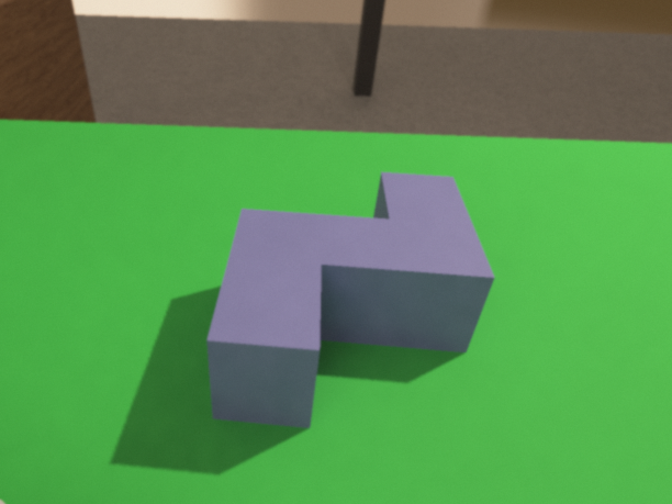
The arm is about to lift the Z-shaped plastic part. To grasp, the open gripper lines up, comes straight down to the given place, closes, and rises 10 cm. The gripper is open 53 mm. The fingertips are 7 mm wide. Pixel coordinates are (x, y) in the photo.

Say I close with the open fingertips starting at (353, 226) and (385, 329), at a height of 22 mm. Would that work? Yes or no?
Yes
